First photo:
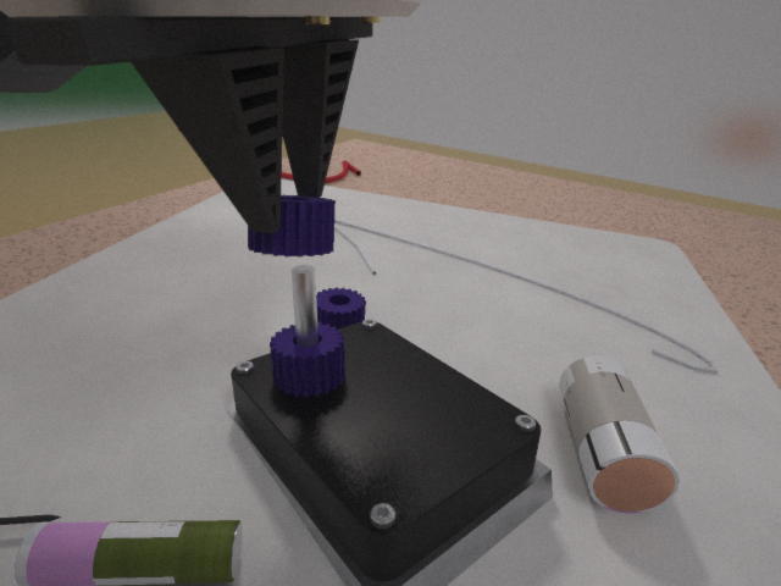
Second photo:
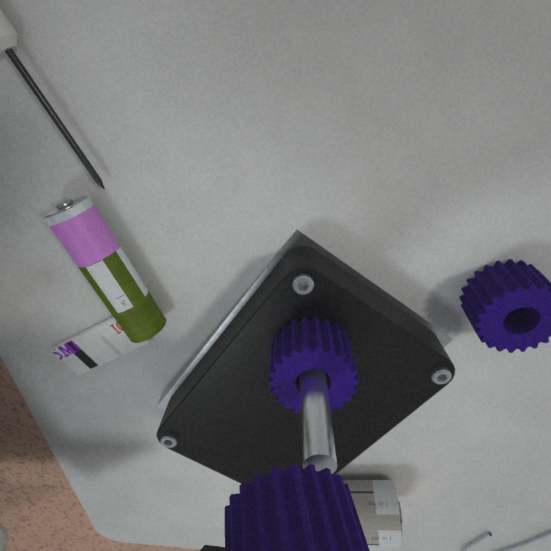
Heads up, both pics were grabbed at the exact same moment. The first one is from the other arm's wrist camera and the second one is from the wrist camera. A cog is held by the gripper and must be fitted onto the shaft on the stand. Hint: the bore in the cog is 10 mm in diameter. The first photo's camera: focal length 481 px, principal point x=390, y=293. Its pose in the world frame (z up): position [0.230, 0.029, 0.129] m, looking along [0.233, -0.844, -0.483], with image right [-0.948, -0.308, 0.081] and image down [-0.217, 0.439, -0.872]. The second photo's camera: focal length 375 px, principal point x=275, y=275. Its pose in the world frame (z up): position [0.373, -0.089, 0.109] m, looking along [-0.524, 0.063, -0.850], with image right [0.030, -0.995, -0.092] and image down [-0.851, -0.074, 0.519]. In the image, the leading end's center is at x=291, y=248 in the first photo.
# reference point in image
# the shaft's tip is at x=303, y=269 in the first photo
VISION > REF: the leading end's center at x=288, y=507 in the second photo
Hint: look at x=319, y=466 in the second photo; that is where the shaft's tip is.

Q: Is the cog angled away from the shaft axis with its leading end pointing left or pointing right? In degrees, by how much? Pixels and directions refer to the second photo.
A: left, 10 degrees
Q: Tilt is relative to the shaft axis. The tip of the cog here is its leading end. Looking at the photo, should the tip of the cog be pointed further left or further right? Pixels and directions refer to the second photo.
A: It should be pointed further right.
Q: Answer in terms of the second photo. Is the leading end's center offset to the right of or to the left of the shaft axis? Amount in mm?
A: left, 6.9 mm
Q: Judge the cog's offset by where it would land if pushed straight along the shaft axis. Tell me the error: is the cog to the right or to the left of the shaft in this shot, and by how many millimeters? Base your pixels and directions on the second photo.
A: To the left, 6.9 millimeters
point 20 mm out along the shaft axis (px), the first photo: x=299, y=207
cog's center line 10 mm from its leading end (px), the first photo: x=292, y=215
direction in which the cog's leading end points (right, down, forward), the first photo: [-0.06, 0.96, 0.26]
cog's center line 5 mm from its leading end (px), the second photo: x=292, y=533
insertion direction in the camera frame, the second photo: [0.03, -0.45, 0.89]
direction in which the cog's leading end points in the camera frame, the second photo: [-0.14, -0.44, 0.89]
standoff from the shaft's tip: 9.1 mm
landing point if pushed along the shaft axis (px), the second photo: x=288, y=465
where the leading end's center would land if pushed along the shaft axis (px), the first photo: x=293, y=277
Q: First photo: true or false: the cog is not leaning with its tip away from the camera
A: true
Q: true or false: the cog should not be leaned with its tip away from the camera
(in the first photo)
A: false
